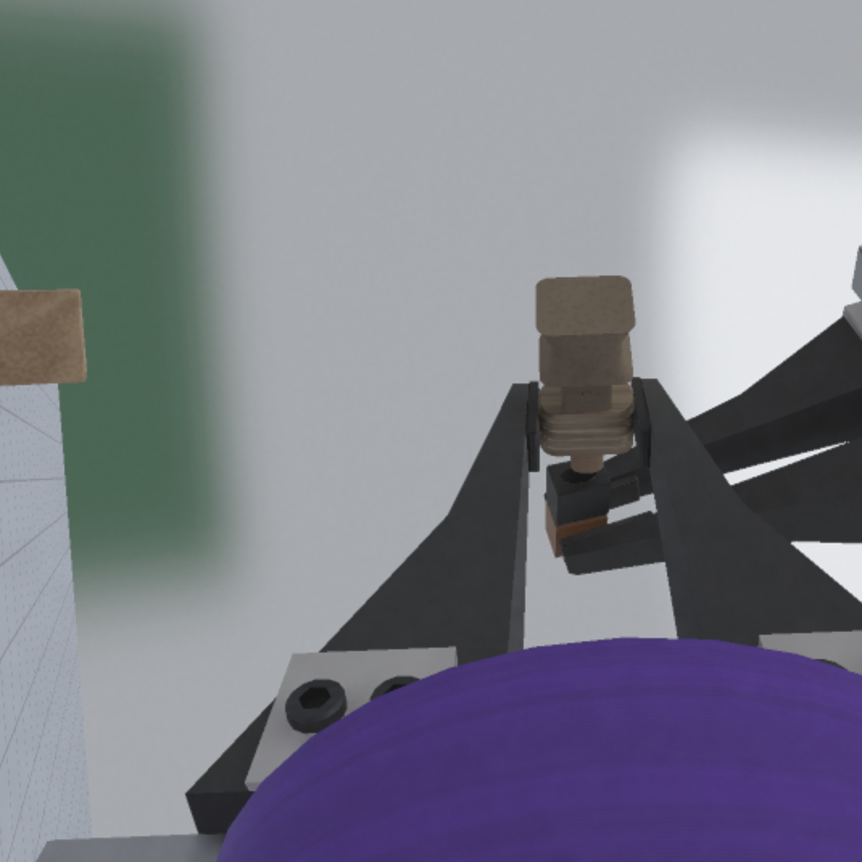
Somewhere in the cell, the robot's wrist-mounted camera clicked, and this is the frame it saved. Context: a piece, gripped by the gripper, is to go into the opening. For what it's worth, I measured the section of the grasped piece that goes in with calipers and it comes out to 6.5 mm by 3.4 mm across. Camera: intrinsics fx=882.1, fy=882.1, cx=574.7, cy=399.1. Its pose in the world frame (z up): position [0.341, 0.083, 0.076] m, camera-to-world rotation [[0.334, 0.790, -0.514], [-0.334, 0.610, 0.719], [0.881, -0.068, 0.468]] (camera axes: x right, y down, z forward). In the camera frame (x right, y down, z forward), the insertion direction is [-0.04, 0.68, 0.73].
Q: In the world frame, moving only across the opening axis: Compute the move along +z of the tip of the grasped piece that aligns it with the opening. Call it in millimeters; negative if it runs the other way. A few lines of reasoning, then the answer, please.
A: Move right ≈ -1.6 mm, along [0.40, -0.30, 0.87]
Move to the far side ≈ 0.3 mm, along [-0.91, 0.02, 0.42]
z: -1.6 × 0.87 + 0.3 × 0.42 = -1.3 mm
=> -1.3
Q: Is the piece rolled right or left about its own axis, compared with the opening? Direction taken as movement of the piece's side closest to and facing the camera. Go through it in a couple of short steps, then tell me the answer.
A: Across its leading end, its midline runs from (571, 467) to (603, 466)
Matched to the opening, that would run from (571, 470) to (602, 463)
So it's rolled about 15° left
=> left
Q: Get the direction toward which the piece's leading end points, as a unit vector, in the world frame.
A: [0.15, 0.94, 0.32]
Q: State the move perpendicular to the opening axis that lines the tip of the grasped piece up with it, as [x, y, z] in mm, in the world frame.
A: [-0.9, 0.5, -1.2]
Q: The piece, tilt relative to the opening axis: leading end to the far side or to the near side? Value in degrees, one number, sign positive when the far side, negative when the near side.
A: 1
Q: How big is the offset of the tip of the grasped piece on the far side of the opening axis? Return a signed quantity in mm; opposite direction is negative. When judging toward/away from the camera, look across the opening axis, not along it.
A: -0.3
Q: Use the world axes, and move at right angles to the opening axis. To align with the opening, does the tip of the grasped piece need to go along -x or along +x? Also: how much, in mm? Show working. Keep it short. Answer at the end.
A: Move right ≈ -1.6 mm, along [0.40, -0.30, 0.87]
Move to the far side ≈ 0.3 mm, along [-0.91, 0.02, 0.42]
x: -1.6 × 0.4 + 0.3 × -0.91 = -0.9 mm
=> -x, 0.9 mm
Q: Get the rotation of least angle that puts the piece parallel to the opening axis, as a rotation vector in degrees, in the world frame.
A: [-3, 0, 0]
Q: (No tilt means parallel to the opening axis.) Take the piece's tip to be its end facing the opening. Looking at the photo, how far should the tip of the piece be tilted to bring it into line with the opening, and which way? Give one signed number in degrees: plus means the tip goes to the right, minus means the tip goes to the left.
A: -3°
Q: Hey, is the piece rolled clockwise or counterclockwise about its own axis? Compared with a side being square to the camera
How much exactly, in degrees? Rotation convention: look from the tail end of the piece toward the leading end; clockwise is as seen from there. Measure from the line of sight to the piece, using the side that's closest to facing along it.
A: counterclockwise, 2°
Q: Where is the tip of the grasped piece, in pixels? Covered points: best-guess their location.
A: (587, 466)
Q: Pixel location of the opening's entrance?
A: (579, 473)
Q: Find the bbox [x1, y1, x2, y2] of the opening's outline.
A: [561, 465, 596, 482]
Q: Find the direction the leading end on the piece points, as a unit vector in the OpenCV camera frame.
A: [0.02, 0.67, 0.74]
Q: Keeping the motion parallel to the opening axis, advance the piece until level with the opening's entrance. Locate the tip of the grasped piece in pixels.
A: (586, 475)
